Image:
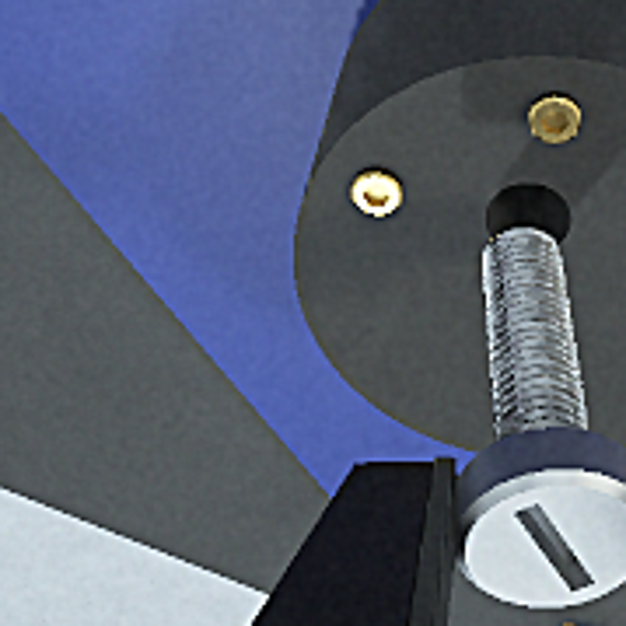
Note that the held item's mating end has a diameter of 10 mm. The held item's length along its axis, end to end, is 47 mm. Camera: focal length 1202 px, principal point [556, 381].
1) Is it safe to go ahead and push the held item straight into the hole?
No. Swing the held item's rear end 5.2° to the left, pivoting on its leading end. Shift the held item 0.7 mm to the right. Then guide it straight in.

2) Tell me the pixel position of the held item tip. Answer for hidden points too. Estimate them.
[521, 259]

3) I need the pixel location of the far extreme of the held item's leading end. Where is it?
[520, 290]

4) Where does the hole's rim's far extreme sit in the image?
[526, 255]

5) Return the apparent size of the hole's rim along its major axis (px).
86

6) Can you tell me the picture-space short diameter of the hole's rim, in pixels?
72

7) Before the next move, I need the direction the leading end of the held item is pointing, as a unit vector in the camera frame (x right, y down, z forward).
[-0.09, -0.65, 0.75]

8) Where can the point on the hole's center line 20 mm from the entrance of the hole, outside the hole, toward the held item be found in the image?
[525, 316]

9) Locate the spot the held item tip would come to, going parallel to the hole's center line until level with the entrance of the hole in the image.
[522, 219]
